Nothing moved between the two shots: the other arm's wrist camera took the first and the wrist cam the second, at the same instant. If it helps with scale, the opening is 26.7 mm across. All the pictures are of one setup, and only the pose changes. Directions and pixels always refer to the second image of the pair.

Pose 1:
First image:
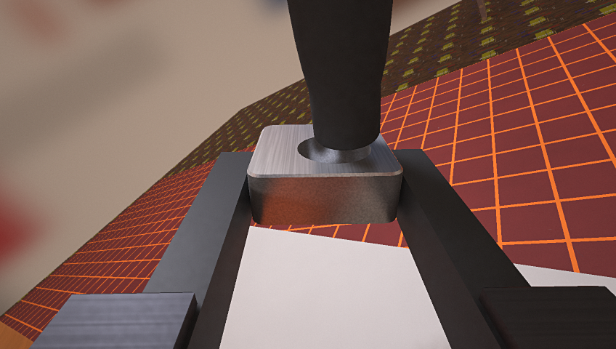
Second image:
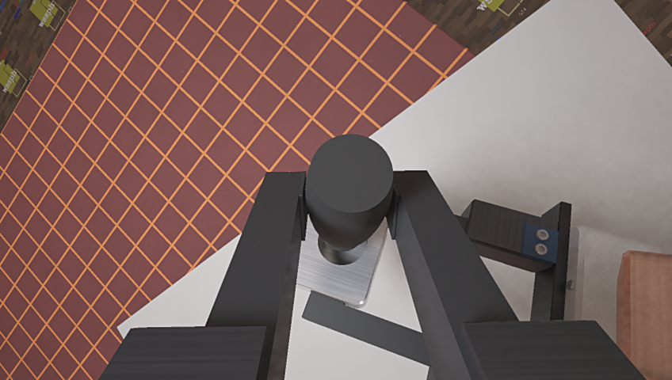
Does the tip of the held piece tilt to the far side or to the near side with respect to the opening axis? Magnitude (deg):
9.7° to the far side
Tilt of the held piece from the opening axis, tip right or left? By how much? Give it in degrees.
3.7° left
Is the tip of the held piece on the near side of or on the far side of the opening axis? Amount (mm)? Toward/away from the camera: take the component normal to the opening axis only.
4.4 mm to the far side
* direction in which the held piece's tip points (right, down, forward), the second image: [-0.01, 0.29, 0.96]

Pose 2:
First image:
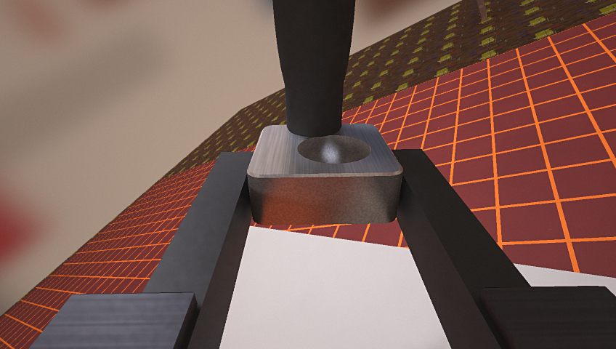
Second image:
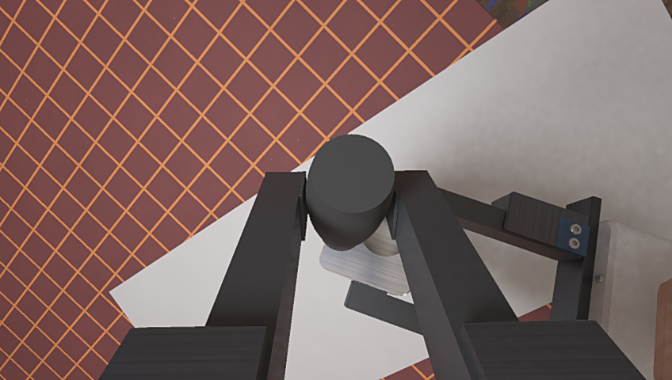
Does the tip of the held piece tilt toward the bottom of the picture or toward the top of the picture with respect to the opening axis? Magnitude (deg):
0.0°
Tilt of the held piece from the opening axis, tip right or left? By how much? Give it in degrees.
0.7° left
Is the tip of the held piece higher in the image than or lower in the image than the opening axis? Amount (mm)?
0.9 mm higher
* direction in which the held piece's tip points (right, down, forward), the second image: [-0.02, 0.29, 0.96]

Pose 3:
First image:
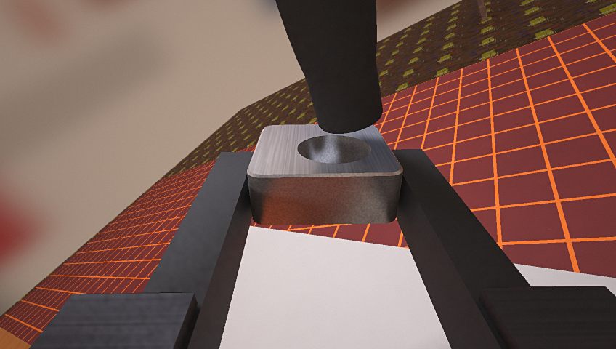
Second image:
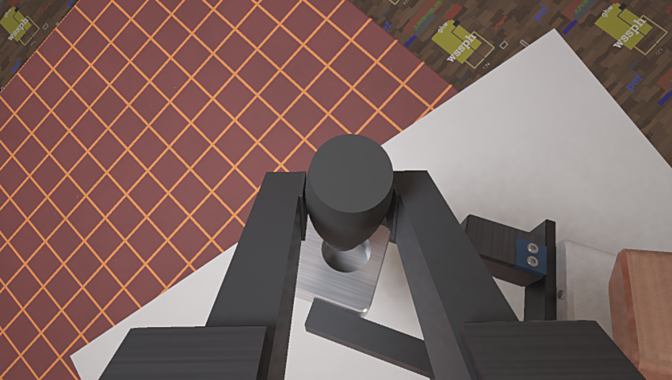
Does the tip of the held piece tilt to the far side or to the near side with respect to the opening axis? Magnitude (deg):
14.9° to the far side
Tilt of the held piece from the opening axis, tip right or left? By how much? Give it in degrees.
1.1° left
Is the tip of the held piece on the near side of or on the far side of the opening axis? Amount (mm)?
6.9 mm to the far side
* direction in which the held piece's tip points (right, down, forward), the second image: [-0.01, 0.29, 0.96]

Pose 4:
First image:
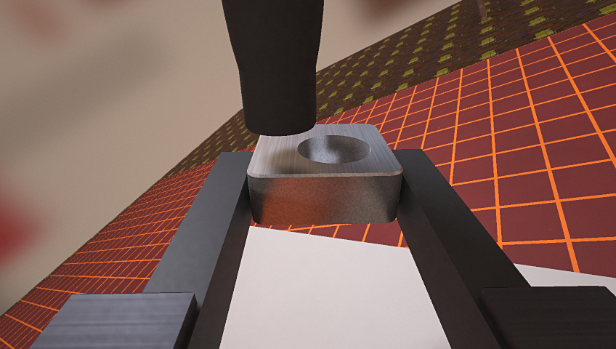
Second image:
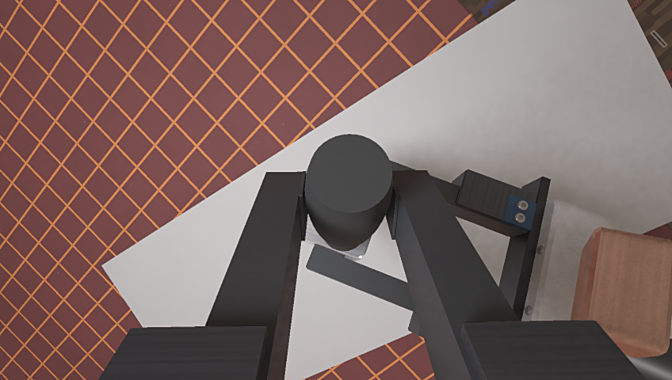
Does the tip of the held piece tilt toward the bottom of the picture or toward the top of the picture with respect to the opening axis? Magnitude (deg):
0.0°
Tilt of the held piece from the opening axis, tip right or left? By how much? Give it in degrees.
0.5° right
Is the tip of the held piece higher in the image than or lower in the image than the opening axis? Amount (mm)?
18.9 mm lower
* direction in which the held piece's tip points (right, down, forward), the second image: [0.00, 0.29, 0.96]

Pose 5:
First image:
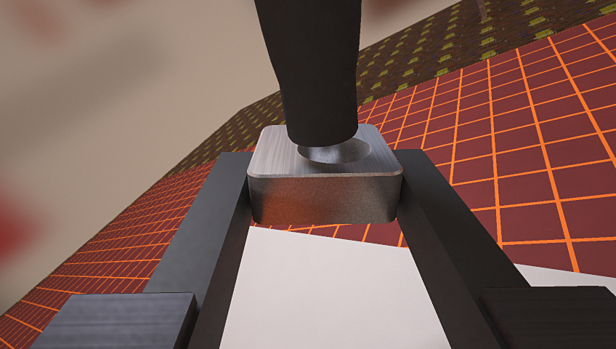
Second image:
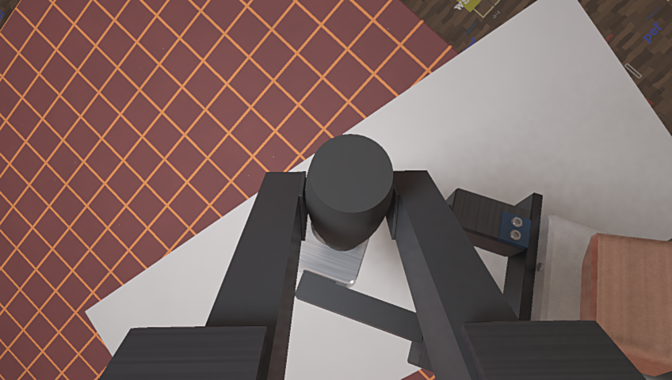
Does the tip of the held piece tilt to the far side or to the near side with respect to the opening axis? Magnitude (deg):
7.0° to the far side
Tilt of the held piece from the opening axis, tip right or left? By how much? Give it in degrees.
0.5° left
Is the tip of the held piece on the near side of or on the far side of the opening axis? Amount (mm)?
5.9 mm to the near side
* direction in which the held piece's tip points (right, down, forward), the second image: [-0.01, 0.29, 0.96]

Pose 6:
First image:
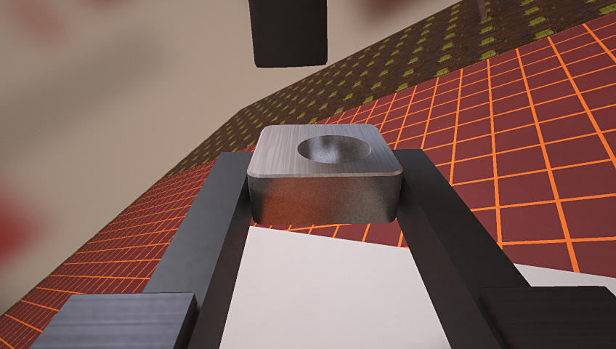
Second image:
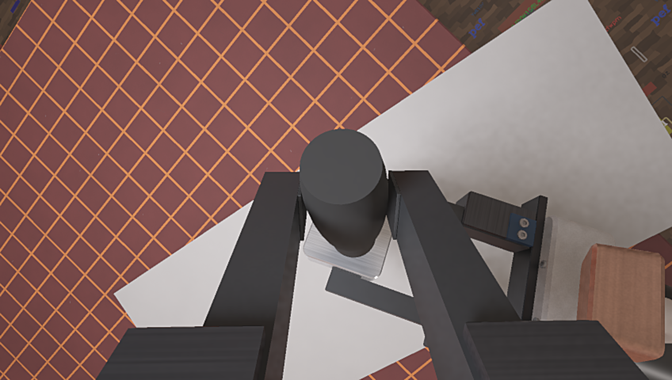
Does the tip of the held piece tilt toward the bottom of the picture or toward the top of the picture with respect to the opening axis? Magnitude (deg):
0.6° down
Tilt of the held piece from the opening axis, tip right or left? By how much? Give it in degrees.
5.6° right
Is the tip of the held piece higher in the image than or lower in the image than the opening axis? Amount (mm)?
13.2 mm lower
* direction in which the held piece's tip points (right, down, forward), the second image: [0.09, 0.35, 0.93]
